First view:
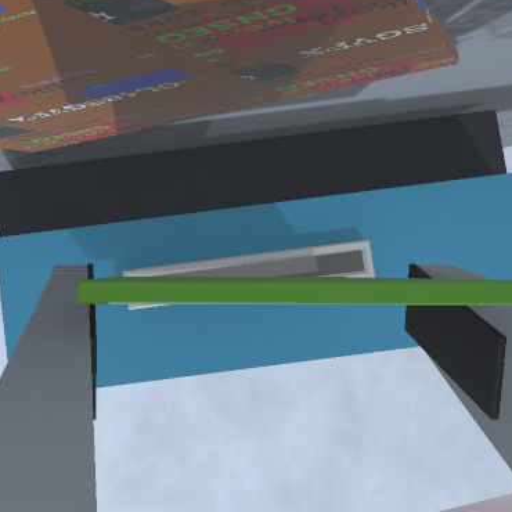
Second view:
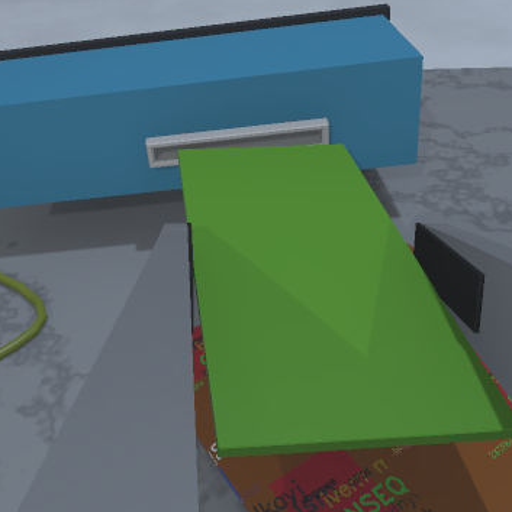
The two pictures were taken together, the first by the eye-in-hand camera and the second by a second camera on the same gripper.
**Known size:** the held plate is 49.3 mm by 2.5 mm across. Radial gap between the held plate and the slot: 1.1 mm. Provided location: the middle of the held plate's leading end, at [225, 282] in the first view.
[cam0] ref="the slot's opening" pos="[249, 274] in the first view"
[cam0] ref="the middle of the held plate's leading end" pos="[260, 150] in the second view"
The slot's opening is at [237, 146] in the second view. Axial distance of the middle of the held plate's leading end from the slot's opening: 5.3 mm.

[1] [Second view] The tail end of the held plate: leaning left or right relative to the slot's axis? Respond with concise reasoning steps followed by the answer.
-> Tip at [260, 150]
50 mm back along its center line: [300, 254]
If it were straight, that would be at [284, 254]
The difference has a component of 15.5 px right
At about 4.45 px/mm, that's 15.5 / 4.45 = 3.5 mm
Its tail end leans asin(3.5 / 50) = 4° that way, so its tip points left
Final answer: right
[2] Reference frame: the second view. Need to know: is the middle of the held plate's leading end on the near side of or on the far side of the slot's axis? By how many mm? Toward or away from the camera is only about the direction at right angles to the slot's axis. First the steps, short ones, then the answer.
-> Tip at [260, 150], slot at [237, 146]
Gap along the axis ≈ 5.3 mm
Pushed straight in, it lands at [258, 141]
Its miss has a component of 1.0 px to the near side
Scale that way ≈ 2.88 px/mm
Offset = 1.0 / 2.88 = 0.3 mm
Final answer: 0.3 mm to the near side
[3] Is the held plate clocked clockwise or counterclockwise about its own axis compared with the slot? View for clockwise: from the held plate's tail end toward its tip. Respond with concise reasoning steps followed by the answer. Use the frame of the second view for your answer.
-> Across its tip, its midline runs from [177, 152] to [342, 147]
Matched to the slot, that would run from [178, 162] to [343, 138]
So it's rolled about 7° clockwise
Final answer: clockwise
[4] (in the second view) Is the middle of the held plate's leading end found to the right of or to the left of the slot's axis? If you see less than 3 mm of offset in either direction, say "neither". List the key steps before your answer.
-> Tip at [260, 150], slot at [237, 146]
Gap along the axis ≈ 5.3 mm
Pushed straight in, it lands at [258, 141]
Its miss has a component of 21.8 px right
Scale that way ≈ 3.31 px/mm
Offset = 21.8 / 3.31 = 6.6 mm
Final answer: right
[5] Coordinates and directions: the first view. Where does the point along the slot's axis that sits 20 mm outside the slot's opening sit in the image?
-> [268, 274]
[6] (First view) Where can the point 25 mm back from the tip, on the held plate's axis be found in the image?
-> [237, 284]
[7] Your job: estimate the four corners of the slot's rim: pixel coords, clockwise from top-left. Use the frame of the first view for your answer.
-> [133, 278], [362, 249], [365, 270], [136, 299]
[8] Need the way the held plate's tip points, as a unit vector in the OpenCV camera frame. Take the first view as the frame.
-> [0.07, 0.12, 0.99]
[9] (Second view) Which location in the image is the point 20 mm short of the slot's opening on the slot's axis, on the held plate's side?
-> [243, 180]
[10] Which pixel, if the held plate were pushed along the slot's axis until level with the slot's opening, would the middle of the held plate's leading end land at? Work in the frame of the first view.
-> [221, 282]
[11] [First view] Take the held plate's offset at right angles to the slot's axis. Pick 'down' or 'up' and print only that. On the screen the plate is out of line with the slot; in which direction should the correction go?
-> up
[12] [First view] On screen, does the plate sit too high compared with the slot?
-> No
